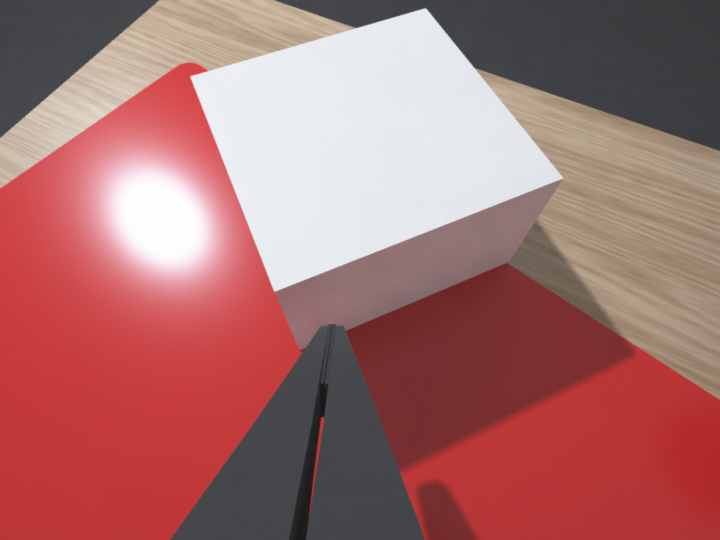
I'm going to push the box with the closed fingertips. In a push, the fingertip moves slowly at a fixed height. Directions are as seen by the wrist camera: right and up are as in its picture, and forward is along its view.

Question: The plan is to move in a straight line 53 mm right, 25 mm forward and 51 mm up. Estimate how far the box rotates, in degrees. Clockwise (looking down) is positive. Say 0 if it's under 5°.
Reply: -11

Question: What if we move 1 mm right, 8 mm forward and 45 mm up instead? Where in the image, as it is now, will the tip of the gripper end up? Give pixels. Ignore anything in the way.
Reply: (336, 219)

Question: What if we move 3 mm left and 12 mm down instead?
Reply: (324, 370)

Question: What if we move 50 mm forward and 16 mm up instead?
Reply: (339, 288)

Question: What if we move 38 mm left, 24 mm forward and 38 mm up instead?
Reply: (245, 238)

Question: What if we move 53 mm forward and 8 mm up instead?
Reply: (339, 305)
